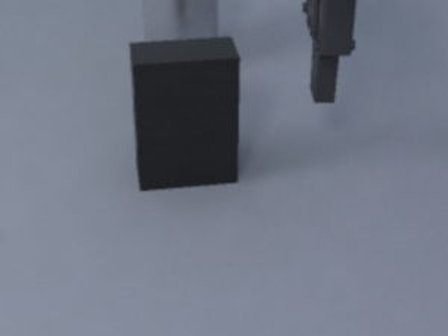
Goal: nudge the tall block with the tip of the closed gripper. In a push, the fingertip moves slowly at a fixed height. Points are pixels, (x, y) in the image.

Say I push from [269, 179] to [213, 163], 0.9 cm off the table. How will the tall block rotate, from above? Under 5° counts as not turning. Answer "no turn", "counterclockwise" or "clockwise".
counterclockwise
